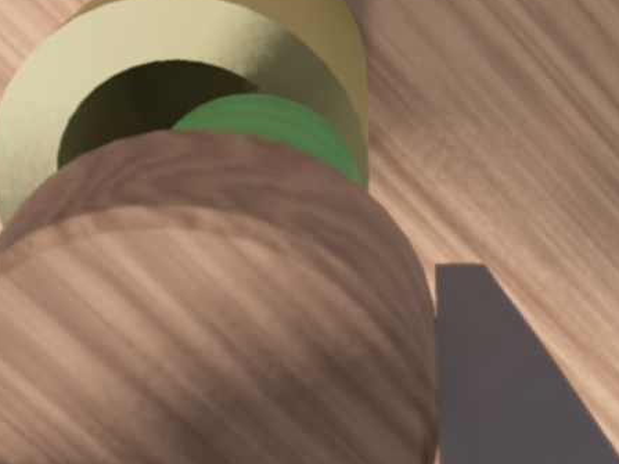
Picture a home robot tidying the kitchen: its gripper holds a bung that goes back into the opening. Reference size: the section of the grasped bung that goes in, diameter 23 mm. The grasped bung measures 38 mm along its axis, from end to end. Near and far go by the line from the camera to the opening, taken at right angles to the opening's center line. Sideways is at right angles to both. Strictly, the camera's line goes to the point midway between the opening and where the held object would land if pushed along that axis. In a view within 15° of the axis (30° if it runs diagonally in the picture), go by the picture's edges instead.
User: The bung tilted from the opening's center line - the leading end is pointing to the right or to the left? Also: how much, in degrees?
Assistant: Right, 1 degree

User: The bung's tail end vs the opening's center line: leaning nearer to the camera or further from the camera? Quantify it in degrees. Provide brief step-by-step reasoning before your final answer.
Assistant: Leading end at [257, 191]
30 mm back along its center line: [201, 374]
If it were straight, that would be at [221, 341]
The difference has a component of 37.7 px further from the camera
At about 13.37 px/mm, that's 37.7 / 13.37 = 2.8 mm
Its tail end leans asin(2.8 / 30) = 5° that way, so its leading end points nearer to the camera
Answer: Further, 5 degrees

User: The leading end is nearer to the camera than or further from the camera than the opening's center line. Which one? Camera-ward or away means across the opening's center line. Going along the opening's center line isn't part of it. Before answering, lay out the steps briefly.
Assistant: Leading end at [257, 191], opening at [182, 177]
Gap along the axis ≈ 6.2 mm
Pushed straight in, it lands at [262, 169]
Its miss has a component of 31.9 px nearer to the camera
Scale that way ≈ 9.84 px/mm
Offset = 31.9 / 9.84 = 3.2 mm
Answer: Nearer

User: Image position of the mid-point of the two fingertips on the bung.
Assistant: [220, 290]

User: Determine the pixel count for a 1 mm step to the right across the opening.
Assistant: 10.8

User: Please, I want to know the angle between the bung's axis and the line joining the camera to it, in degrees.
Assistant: 26 degrees

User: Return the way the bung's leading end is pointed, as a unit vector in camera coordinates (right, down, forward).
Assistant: [-0.06, -0.39, 0.92]

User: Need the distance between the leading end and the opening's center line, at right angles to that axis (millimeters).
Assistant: 7.5 mm
